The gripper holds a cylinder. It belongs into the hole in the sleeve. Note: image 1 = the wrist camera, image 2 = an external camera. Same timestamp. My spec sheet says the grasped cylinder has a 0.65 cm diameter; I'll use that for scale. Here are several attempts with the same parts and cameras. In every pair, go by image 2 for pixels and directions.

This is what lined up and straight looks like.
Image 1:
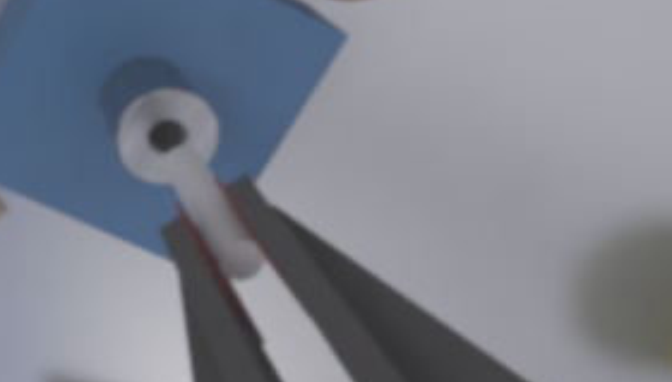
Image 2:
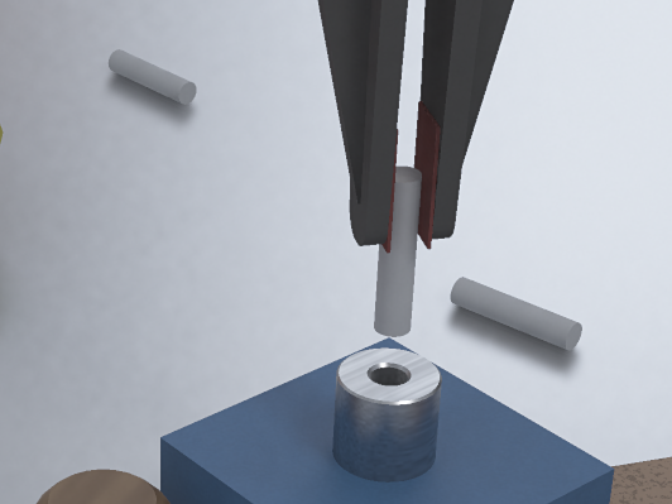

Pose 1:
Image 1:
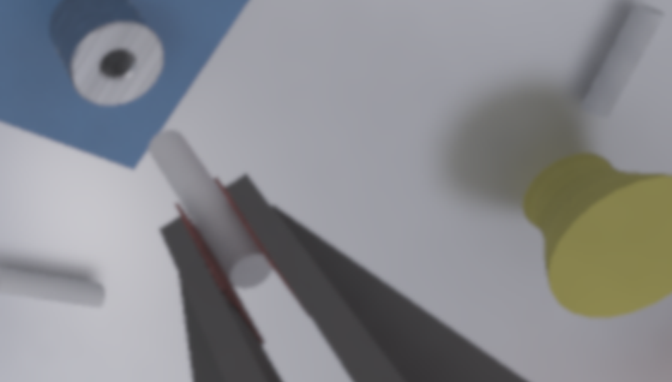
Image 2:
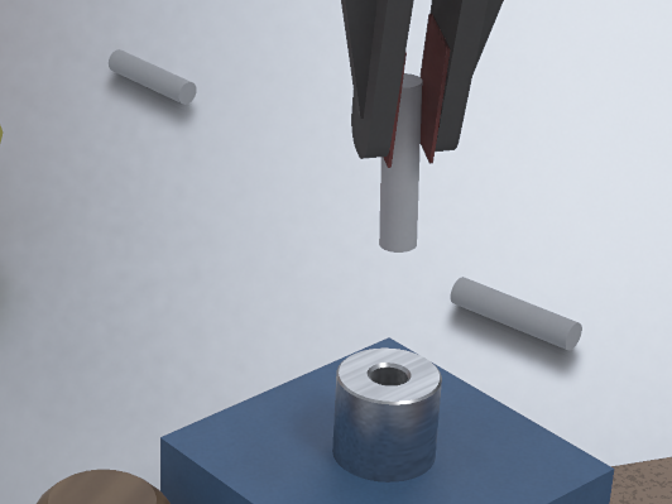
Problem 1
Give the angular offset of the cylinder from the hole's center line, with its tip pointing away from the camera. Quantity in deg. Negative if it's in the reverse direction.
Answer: -2

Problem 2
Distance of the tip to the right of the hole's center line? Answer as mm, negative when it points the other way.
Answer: 0.0

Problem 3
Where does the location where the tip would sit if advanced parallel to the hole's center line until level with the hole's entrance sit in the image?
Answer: (389, 374)

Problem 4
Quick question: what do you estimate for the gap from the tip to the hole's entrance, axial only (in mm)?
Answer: 26.5

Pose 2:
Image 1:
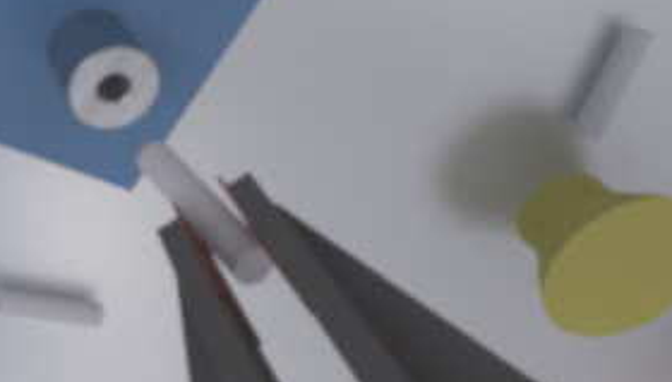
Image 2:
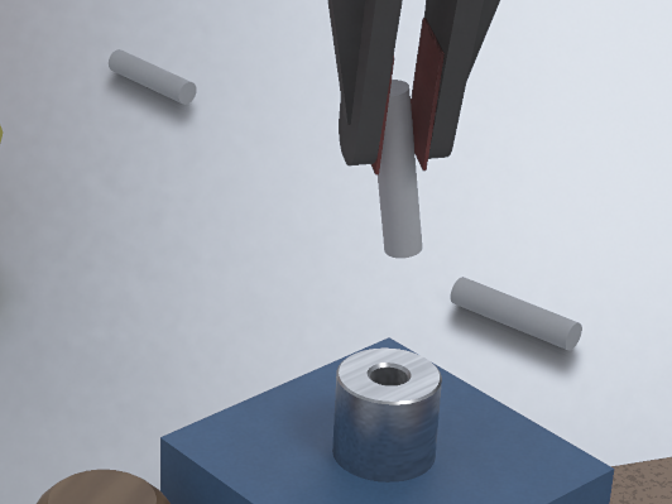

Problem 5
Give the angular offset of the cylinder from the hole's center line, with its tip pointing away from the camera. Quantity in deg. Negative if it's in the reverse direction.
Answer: +2

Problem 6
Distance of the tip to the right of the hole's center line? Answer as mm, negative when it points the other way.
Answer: +1.0

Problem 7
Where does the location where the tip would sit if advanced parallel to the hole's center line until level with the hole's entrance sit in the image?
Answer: (393, 386)

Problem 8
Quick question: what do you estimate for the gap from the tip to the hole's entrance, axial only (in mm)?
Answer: 27.8

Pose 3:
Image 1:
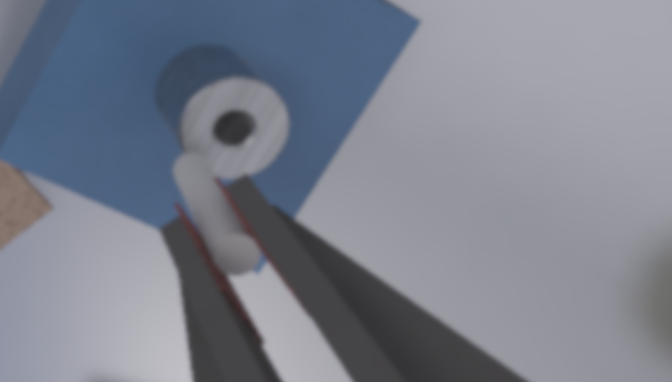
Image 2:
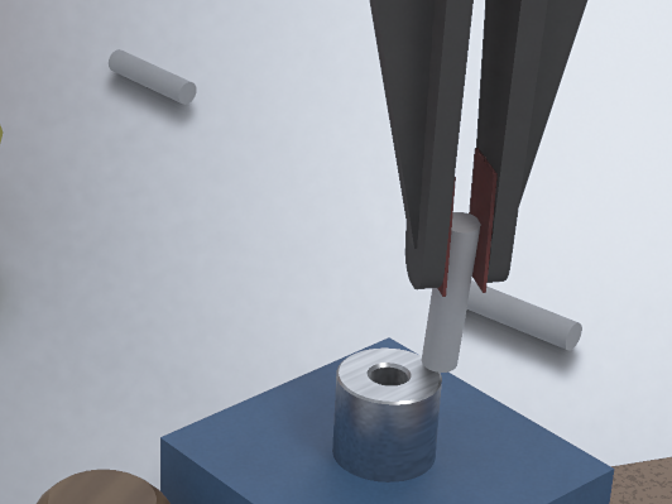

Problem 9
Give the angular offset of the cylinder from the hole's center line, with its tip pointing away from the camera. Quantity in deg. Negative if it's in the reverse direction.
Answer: +5

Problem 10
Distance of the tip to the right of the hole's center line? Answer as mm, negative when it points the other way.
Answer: +8.7

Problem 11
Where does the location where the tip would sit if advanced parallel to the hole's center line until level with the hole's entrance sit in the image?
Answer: (439, 364)

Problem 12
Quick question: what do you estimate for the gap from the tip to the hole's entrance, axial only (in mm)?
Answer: 0.5

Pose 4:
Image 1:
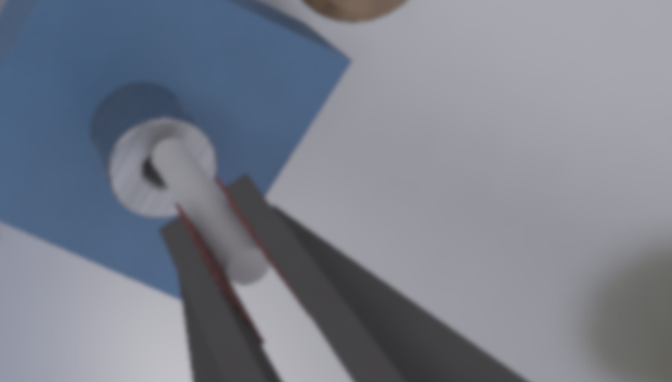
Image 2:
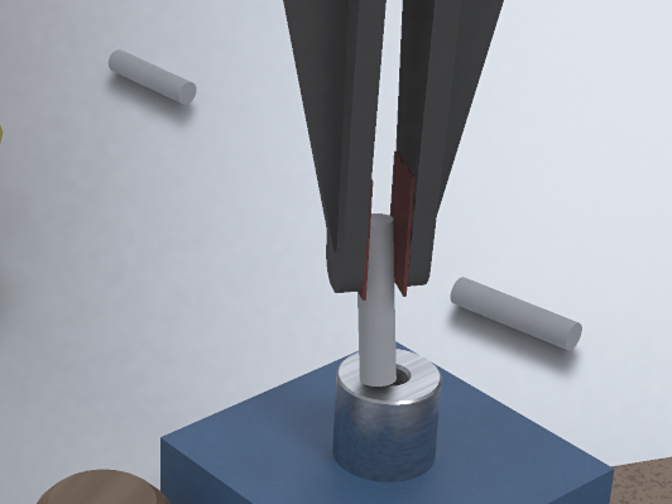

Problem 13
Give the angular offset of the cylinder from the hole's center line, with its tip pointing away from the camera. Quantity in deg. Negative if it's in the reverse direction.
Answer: -7

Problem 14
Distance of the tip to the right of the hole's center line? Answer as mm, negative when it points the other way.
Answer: -1.9

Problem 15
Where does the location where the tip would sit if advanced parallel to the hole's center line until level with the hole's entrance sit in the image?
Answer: (377, 381)

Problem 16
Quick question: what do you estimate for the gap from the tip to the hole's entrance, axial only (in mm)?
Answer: 0.6

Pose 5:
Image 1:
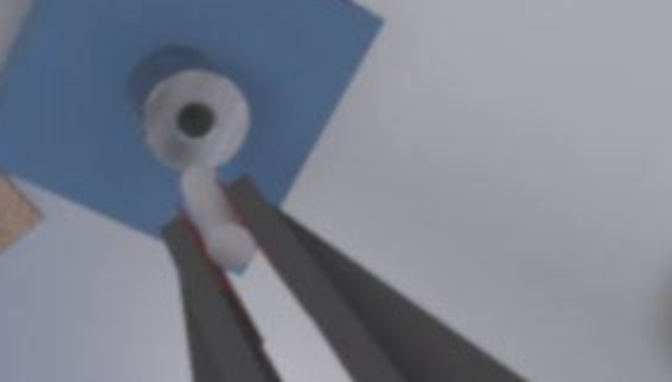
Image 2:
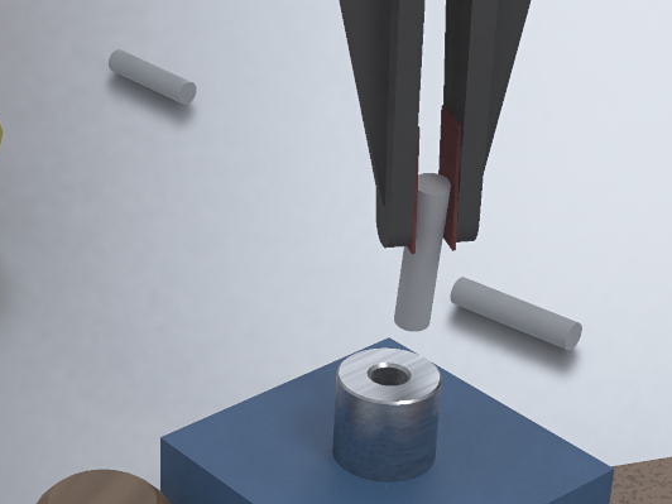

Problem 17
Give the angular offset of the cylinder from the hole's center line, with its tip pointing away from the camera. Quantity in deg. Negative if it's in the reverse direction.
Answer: +8

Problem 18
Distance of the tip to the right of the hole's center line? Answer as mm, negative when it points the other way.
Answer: +3.4

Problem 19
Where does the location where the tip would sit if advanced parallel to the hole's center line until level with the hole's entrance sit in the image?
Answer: (409, 352)

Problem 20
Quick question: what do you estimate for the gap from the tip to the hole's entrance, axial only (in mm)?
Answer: 6.8
